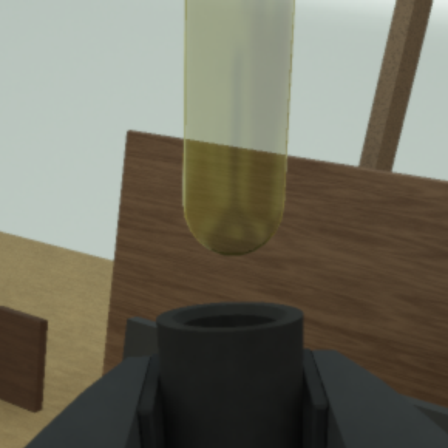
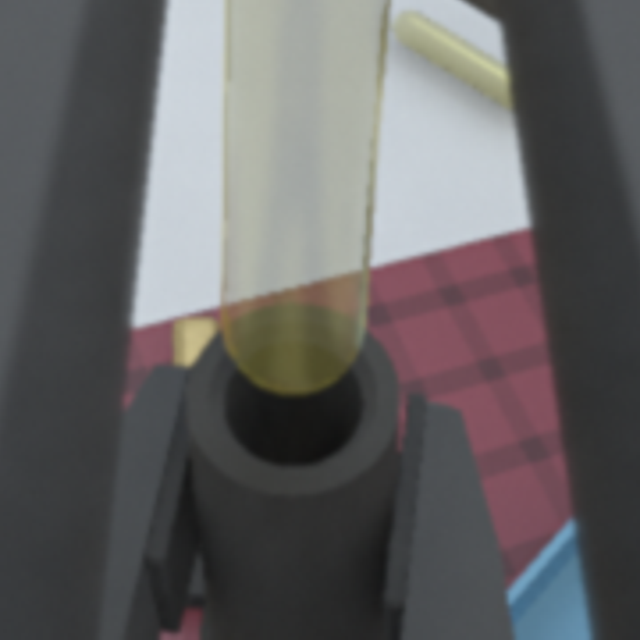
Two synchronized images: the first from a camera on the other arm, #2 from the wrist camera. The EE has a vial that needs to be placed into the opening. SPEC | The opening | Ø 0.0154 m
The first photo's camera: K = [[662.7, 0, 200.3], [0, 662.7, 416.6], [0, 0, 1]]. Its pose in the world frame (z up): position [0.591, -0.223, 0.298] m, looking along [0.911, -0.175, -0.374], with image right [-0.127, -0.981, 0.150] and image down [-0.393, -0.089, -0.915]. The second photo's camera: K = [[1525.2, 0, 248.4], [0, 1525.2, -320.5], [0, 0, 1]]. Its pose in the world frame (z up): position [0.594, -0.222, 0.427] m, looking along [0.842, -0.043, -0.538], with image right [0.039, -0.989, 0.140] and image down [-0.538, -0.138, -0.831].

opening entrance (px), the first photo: (229, 315)
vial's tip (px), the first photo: (232, 254)
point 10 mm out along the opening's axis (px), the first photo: (227, 250)
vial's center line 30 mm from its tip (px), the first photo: (239, 26)
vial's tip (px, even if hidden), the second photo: (291, 360)
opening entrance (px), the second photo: (292, 393)
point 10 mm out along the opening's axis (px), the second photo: (289, 331)
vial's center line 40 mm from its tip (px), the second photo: (303, 68)
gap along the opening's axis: 10 mm
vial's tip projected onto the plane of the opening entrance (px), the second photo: (294, 420)
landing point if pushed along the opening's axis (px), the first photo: (234, 319)
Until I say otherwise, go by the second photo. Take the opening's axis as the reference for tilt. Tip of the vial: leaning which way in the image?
Left
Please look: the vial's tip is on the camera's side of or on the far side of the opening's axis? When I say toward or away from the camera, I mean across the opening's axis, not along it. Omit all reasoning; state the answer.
camera's side
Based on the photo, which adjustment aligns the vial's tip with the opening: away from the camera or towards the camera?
away
